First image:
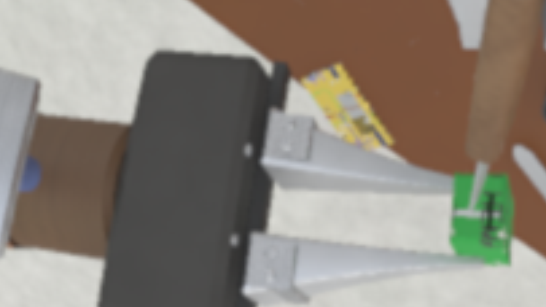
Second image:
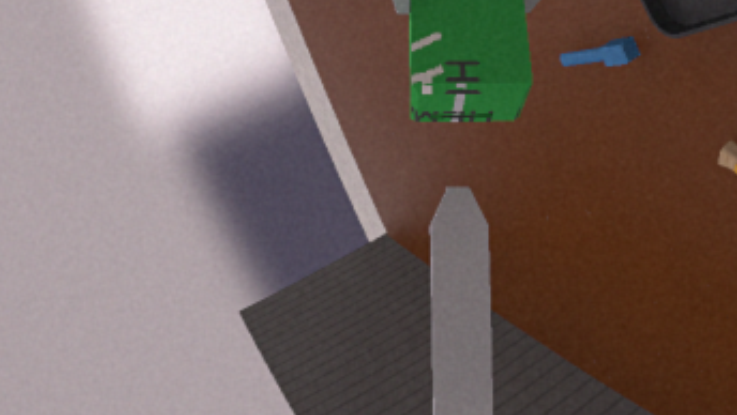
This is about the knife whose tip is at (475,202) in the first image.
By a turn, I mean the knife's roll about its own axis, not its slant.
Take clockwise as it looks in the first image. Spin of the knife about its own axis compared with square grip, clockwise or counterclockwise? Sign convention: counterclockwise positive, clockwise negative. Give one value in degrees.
-21
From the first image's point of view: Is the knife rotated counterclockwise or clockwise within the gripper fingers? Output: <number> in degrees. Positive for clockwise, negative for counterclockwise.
21
